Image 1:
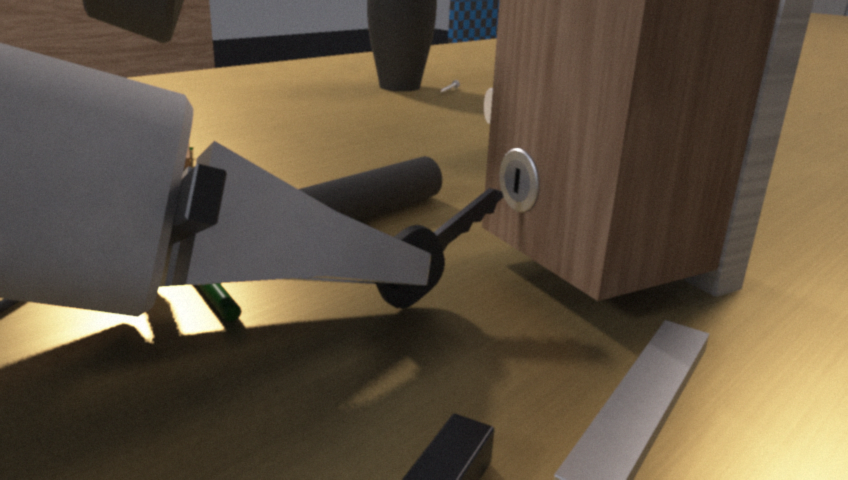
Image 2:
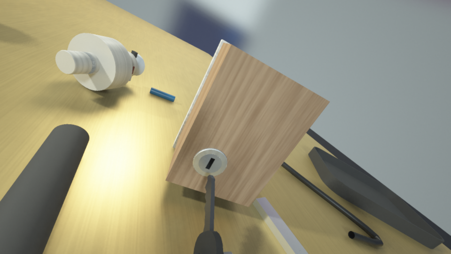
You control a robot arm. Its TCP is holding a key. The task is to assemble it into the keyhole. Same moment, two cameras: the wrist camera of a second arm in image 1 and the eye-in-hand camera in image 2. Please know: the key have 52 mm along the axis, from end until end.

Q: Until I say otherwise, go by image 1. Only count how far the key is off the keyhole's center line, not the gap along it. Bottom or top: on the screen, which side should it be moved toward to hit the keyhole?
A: top

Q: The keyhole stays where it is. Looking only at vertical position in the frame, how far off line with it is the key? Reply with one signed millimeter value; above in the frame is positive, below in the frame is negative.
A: -3.2 mm

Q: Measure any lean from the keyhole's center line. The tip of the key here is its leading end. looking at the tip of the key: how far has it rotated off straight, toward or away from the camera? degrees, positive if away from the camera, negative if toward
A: -2°

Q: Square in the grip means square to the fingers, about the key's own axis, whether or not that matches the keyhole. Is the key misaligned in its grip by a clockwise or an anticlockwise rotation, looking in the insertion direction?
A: Clockwise

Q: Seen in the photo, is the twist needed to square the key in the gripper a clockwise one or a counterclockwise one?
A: It's a counterclockwise twist.

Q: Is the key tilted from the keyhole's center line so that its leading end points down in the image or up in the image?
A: Up

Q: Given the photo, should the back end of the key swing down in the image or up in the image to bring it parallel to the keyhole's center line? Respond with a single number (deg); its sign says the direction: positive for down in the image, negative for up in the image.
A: -26
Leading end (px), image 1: (500, 193)
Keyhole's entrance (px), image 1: (517, 180)
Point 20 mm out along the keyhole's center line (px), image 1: (465, 188)
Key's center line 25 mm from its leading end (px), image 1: (445, 238)
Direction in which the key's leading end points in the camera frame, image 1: [0.73, -0.58, 0.36]
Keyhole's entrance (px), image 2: (210, 163)
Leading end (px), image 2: (210, 175)
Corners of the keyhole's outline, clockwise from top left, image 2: (211, 157), (215, 159), (209, 169), (205, 168)
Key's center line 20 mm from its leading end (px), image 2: (208, 213)
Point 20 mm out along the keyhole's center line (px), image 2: (210, 188)
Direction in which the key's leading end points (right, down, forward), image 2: [-0.01, -0.79, 0.62]
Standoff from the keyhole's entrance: 7.1 mm
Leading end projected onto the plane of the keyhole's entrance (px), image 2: (210, 167)
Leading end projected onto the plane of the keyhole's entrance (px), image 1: (518, 190)

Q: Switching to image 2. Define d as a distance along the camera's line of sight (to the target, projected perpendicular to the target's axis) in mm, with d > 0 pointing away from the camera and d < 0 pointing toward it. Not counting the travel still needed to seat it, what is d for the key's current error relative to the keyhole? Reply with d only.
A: 3.2

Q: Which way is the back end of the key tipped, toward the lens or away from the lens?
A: Away from the lens
